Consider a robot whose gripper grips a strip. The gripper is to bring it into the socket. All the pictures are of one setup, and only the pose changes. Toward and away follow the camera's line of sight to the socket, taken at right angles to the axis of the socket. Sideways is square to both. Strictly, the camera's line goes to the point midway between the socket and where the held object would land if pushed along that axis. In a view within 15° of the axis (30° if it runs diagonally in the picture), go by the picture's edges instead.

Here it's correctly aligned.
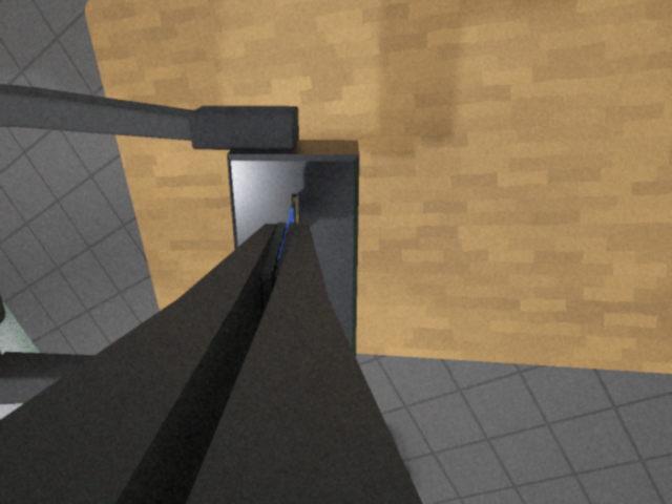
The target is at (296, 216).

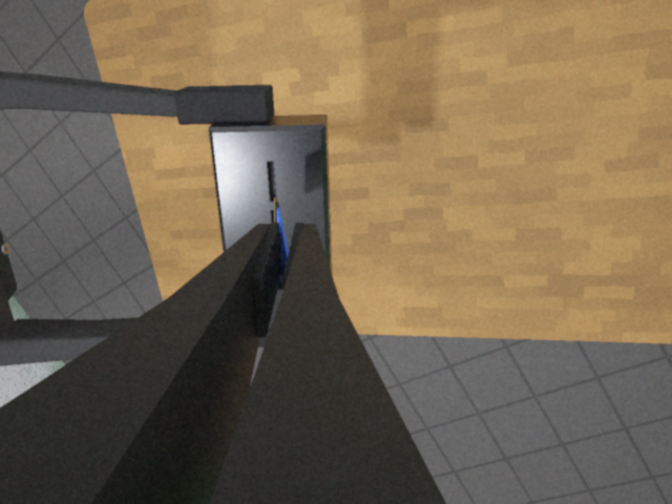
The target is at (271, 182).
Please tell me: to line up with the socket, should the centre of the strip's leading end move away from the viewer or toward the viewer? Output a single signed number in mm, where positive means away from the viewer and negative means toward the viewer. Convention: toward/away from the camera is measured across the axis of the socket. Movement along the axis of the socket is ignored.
-2
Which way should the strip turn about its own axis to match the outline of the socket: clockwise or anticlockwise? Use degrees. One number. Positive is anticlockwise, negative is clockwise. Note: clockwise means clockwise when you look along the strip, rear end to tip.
4
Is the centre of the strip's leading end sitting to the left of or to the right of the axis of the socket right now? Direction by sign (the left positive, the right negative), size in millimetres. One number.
-5
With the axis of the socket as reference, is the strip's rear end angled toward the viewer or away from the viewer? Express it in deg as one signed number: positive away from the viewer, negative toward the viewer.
-4

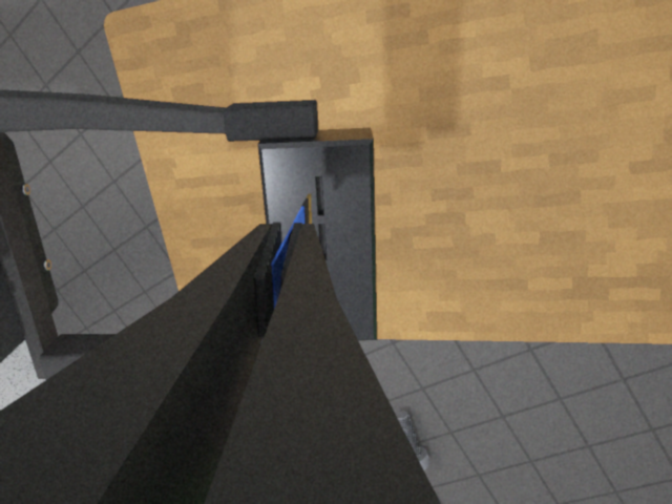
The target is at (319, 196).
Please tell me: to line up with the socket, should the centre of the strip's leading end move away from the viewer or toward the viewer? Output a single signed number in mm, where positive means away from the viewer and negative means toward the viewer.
2
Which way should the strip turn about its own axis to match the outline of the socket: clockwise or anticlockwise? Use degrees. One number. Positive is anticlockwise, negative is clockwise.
3
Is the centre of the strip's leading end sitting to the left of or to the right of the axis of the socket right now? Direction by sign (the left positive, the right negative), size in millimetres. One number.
2
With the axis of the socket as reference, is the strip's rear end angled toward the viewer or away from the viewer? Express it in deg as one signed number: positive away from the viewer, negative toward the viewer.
4

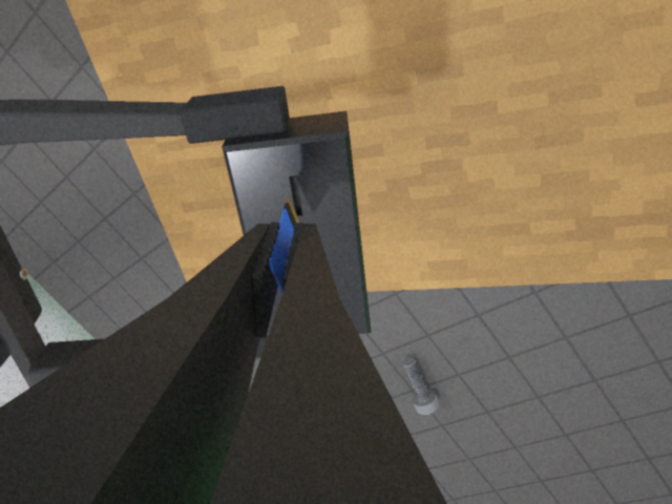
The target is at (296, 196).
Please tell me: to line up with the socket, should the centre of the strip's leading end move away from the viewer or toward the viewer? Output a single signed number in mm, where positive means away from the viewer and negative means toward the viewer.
-2
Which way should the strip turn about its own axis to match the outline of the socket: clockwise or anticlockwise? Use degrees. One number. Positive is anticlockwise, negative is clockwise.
-12
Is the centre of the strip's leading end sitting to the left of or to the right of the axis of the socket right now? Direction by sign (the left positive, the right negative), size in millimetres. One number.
-1
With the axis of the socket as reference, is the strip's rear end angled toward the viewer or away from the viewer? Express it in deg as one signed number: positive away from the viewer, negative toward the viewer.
-7

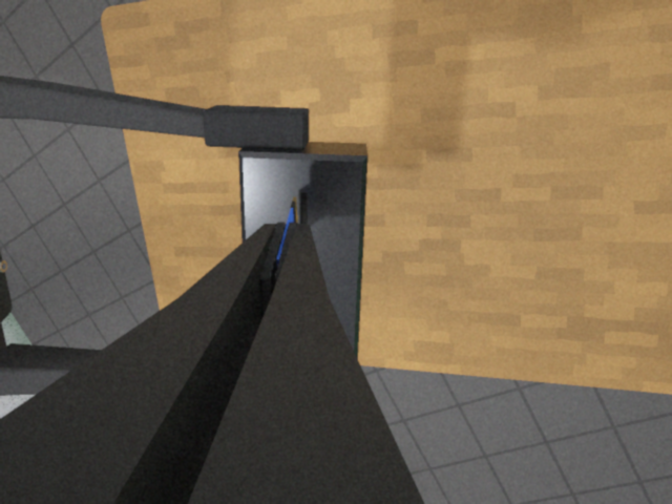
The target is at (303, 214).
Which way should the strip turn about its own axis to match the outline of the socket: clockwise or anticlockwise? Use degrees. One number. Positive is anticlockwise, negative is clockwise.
-3
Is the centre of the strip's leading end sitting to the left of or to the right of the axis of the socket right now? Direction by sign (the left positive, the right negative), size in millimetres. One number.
2
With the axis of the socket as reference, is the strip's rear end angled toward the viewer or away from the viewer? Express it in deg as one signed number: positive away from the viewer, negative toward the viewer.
2

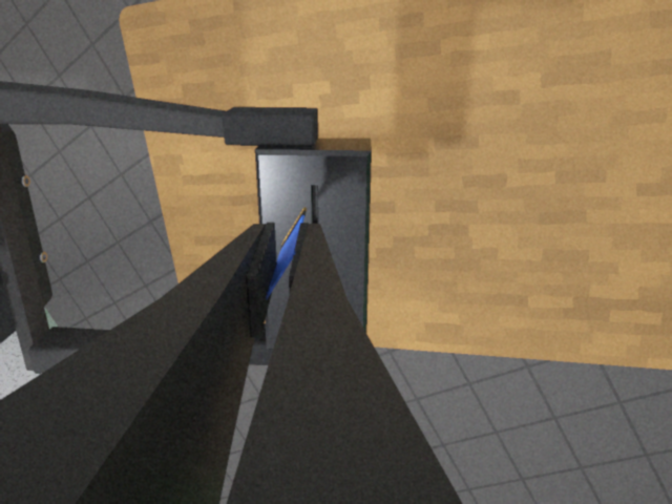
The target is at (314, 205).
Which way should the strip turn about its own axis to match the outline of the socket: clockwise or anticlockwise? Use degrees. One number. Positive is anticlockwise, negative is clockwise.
32
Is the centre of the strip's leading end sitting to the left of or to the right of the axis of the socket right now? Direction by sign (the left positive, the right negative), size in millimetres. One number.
4
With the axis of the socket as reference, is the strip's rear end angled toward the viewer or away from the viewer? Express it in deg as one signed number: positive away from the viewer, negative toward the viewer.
-6

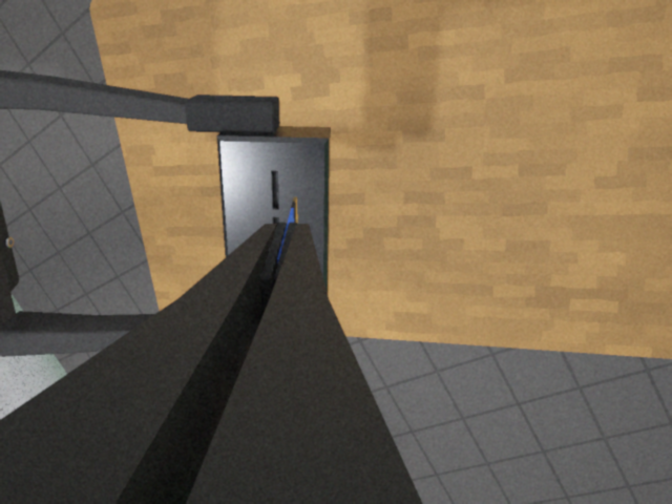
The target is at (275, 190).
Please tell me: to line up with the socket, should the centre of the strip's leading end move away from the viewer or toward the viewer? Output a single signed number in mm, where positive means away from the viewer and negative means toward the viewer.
4
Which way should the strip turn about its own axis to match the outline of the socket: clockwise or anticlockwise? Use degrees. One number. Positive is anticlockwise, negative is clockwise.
-1
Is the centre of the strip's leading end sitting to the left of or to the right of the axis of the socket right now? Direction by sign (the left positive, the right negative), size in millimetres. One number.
-9
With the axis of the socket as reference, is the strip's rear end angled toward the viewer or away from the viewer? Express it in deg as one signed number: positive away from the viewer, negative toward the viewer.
0

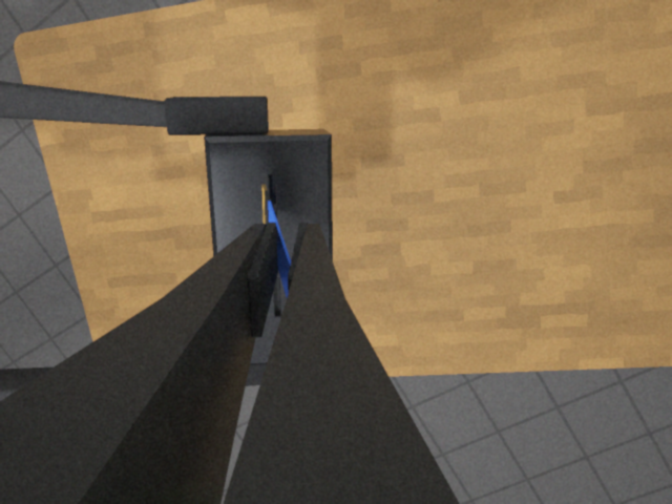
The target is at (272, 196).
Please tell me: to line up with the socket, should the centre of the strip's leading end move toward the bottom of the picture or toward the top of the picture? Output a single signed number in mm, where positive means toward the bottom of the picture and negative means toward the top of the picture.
0
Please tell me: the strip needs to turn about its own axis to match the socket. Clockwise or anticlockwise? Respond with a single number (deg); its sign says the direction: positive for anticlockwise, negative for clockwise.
0
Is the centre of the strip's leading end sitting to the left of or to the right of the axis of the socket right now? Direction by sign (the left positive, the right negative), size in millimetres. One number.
3
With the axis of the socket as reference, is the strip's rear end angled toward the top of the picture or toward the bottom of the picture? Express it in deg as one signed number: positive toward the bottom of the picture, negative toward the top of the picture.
17
